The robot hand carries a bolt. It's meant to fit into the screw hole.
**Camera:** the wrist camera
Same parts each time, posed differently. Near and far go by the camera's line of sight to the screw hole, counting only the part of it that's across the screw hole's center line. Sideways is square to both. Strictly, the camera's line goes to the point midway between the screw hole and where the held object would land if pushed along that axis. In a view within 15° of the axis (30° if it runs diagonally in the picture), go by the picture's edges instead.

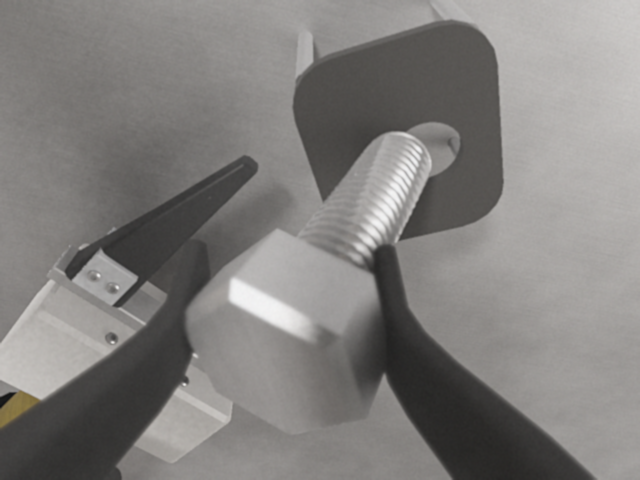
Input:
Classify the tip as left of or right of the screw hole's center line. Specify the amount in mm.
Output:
left, 8.4 mm

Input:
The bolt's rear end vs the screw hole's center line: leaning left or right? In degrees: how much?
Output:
left, 21.2°

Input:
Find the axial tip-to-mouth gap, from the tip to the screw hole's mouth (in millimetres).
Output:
3.9 mm

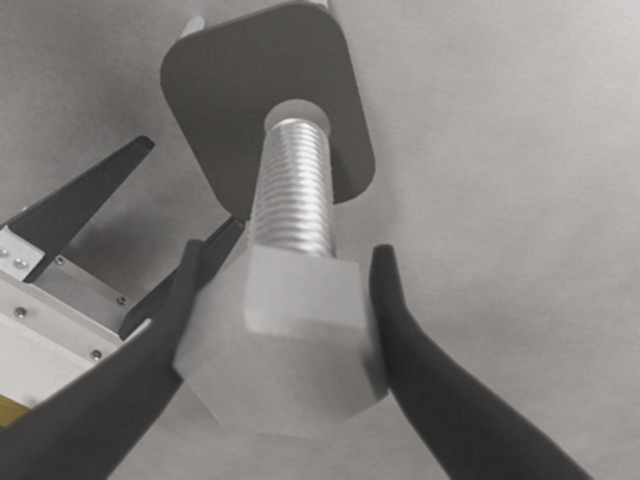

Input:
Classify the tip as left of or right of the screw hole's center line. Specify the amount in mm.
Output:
0.0 mm

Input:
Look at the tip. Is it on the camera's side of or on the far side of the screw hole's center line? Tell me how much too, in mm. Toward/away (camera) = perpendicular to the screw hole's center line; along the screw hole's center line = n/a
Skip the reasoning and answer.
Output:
0.0 mm

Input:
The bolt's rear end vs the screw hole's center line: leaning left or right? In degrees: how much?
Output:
0.0°

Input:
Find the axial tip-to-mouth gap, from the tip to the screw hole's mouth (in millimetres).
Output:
10.2 mm

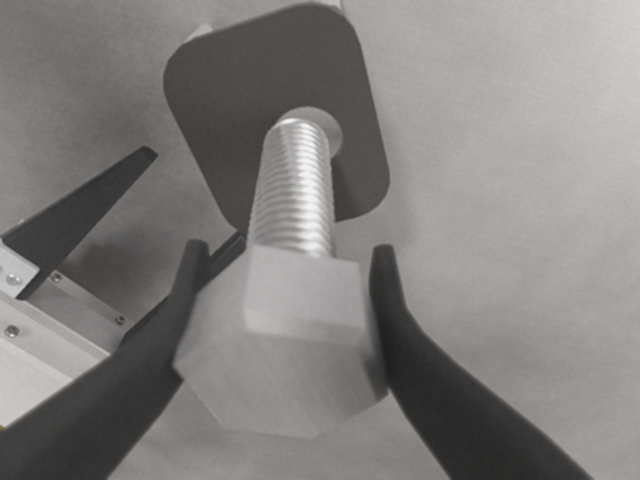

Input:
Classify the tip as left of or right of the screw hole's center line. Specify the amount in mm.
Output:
left, 3.1 mm

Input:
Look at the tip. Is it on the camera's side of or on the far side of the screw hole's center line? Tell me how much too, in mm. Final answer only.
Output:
far side, 1.8 mm

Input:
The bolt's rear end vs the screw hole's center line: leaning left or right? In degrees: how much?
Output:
right, 1.2°

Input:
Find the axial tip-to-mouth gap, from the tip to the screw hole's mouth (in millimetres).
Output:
0.6 mm

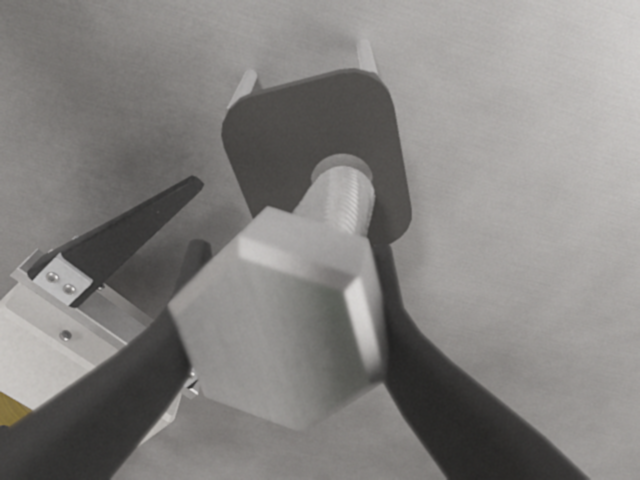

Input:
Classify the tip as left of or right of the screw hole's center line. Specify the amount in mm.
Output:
right, 0.4 mm

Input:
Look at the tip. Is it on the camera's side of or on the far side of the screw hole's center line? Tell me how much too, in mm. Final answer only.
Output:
camera's side, 3.1 mm

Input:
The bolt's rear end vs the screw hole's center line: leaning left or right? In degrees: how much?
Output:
left, 8.5°

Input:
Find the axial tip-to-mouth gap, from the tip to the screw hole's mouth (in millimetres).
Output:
14.2 mm

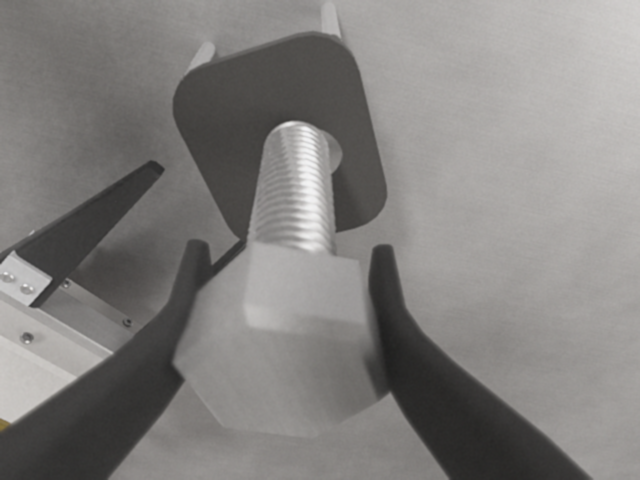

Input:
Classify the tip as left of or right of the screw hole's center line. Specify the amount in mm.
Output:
left, 3.9 mm

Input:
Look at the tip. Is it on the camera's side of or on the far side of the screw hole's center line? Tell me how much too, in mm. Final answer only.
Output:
camera's side, 5.2 mm

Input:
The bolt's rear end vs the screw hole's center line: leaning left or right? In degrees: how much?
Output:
0.0°

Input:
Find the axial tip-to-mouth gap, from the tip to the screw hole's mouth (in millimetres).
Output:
4.3 mm

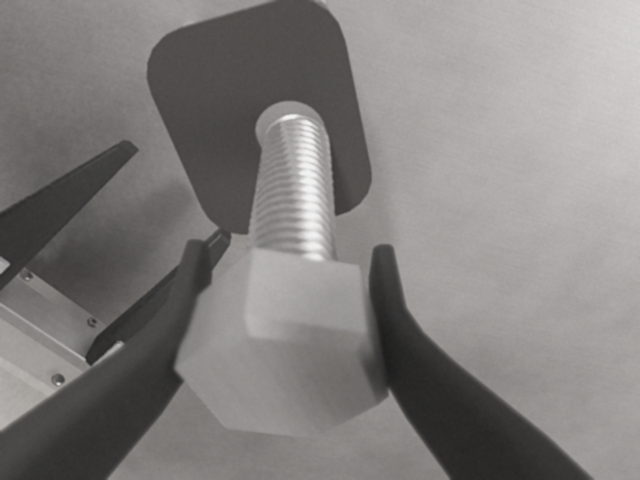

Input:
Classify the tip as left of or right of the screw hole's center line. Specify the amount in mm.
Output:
right, 1.9 mm

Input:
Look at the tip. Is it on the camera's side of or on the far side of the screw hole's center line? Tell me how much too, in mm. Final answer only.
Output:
far side, 1.3 mm

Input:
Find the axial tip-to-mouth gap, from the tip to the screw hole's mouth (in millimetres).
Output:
1.8 mm

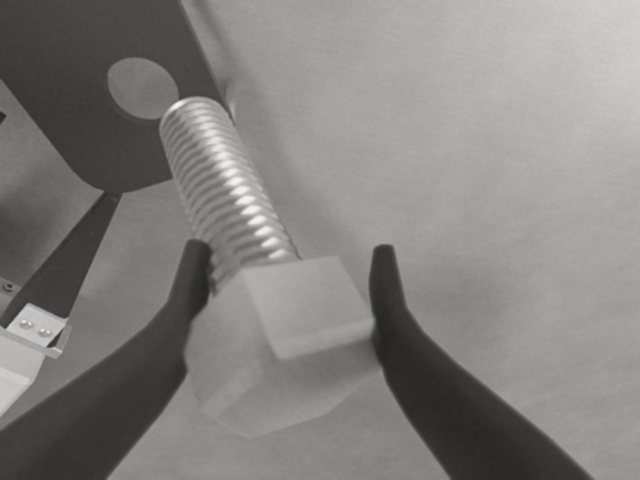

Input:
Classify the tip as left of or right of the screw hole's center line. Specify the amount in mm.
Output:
right, 16.3 mm

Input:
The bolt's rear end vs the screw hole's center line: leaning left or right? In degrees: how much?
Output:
right, 18.8°

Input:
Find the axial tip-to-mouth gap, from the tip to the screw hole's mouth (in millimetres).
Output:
16.8 mm
